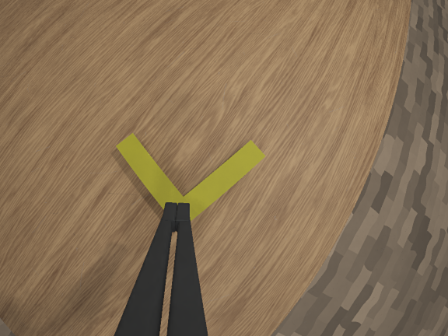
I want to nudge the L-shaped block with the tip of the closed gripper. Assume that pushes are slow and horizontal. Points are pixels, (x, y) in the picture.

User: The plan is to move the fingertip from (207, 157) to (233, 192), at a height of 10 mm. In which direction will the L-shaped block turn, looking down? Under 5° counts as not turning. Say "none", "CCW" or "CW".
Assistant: CW

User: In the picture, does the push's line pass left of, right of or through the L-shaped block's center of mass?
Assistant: Right of it

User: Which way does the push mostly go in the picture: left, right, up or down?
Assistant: down
